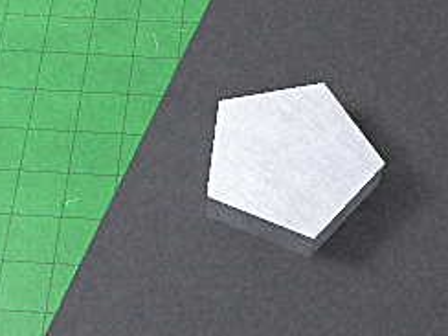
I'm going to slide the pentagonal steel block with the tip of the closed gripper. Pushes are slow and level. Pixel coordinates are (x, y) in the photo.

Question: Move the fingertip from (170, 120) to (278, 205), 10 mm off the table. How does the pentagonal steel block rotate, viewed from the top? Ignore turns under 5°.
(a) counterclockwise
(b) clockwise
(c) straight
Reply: a
